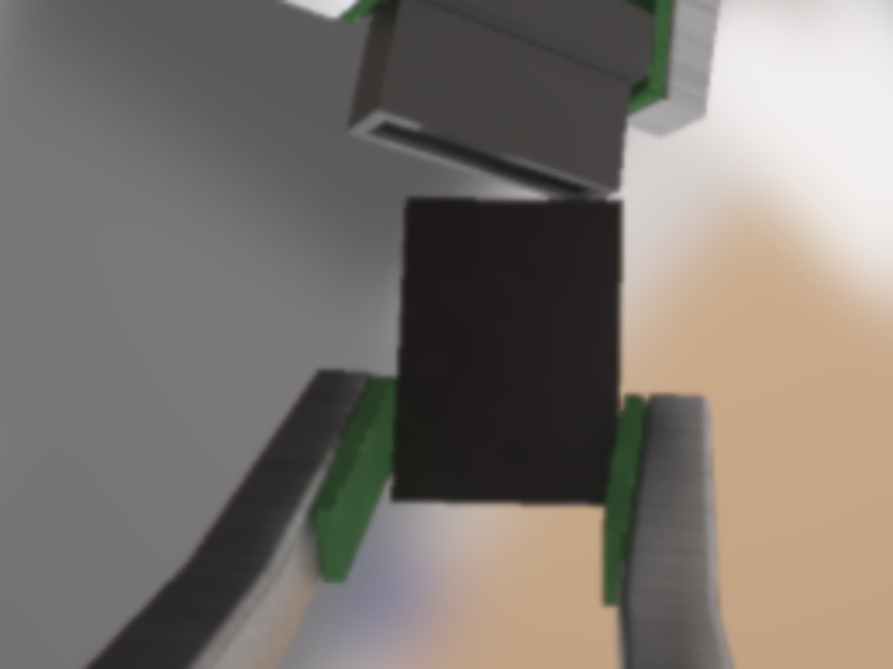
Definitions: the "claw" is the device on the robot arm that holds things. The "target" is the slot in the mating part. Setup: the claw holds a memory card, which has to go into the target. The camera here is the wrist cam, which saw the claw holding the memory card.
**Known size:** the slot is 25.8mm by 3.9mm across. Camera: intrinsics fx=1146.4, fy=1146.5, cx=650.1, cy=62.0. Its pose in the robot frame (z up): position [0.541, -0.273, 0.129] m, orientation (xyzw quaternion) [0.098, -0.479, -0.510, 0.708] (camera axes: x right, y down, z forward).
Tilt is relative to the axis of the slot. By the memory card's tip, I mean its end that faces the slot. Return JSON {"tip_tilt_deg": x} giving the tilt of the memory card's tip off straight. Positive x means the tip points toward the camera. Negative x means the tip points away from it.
{"tip_tilt_deg": 16}

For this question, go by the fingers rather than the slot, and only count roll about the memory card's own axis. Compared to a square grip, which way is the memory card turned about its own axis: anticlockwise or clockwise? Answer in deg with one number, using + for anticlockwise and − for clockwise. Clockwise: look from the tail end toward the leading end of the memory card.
-1

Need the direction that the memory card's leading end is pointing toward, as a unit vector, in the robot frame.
[-0.75, -0.41, -0.52]

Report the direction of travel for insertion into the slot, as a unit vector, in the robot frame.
[-0.91, -0.32, -0.28]

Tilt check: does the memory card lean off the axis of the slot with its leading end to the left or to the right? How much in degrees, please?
left, 6°

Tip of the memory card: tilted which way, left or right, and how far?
6° to the left

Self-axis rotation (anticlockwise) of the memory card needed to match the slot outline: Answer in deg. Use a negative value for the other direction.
-38

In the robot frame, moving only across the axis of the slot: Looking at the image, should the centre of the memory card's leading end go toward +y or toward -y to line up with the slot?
+y

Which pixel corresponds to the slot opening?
(488, 163)

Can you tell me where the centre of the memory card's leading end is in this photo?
(515, 198)

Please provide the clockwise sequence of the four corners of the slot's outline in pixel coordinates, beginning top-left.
(372, 133), (387, 123), (595, 190), (576, 198)

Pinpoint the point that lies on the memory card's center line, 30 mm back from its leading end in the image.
(505, 484)

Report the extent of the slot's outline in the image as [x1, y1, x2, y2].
[372, 123, 595, 198]

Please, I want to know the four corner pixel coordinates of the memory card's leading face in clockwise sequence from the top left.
(404, 196), (623, 198), (624, 199), (409, 197)

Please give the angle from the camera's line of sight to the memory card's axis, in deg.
87°

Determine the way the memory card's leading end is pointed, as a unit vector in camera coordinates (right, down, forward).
[0.01, -0.99, 0.17]

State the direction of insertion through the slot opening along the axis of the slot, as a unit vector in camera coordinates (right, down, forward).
[0.08, -0.89, 0.45]

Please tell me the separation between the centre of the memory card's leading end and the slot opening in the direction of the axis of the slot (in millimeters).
3.0 mm

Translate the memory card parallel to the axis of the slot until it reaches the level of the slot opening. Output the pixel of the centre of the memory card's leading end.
(518, 172)

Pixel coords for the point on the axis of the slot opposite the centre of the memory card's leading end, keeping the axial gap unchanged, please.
(484, 189)

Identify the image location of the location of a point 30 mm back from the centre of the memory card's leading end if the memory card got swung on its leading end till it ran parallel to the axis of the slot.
(474, 486)

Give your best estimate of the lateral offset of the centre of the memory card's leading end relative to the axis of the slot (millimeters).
3.8 mm
